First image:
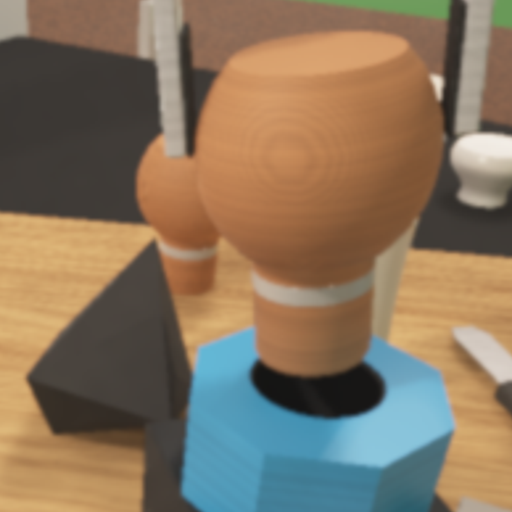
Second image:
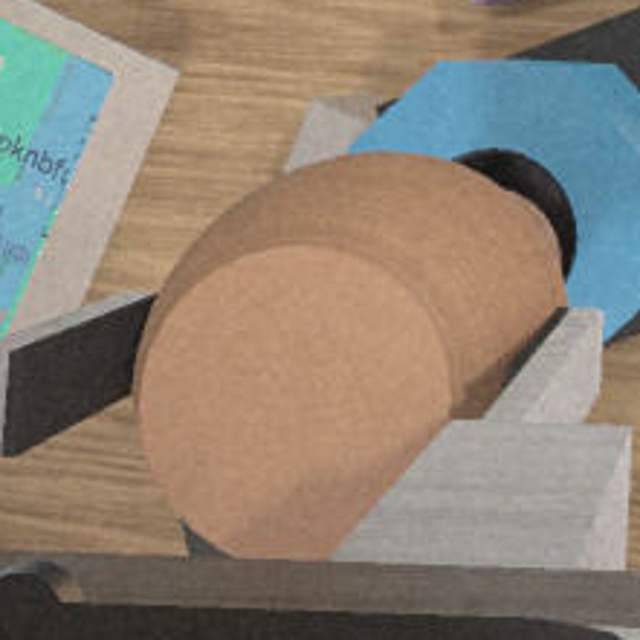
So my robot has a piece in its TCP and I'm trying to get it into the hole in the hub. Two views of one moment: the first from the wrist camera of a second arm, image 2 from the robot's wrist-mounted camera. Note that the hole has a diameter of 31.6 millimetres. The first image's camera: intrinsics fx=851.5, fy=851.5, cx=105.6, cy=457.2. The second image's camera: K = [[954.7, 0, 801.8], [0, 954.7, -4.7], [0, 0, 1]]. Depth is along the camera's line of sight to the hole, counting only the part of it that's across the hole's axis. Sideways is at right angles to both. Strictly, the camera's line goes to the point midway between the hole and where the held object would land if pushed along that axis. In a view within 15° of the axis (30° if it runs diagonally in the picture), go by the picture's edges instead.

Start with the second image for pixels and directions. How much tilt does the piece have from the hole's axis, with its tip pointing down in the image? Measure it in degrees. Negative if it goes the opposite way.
-4

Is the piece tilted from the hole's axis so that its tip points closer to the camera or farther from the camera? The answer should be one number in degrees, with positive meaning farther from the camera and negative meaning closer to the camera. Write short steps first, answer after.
If it were straight, the piece would be seen about 28° from end-on
It's seen about 21° from end-on
Its tail end leans 28 - 21 = 7° closer to the camera, so its tip points farther from the camera
=> +7
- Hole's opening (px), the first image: (317, 380)
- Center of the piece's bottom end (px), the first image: (311, 347)
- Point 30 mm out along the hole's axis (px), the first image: (339, 267)
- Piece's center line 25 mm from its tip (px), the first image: (313, 251)
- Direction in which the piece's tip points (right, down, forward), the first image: [0.13, 0.80, 0.59]
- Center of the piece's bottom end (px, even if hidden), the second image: (485, 262)
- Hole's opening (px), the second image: (492, 237)
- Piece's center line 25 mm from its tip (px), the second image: (435, 299)
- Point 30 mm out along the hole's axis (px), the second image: (407, 274)
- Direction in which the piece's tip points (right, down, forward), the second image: [-0.01, 0.05, 1.00]
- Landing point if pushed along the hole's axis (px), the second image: (503, 253)
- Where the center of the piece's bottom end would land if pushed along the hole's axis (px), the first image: (307, 372)

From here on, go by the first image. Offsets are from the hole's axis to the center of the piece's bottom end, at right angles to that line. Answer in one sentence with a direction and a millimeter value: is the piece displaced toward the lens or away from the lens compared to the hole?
It is displaced 2.7 mm away from the lens.

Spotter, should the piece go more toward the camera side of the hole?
Yes
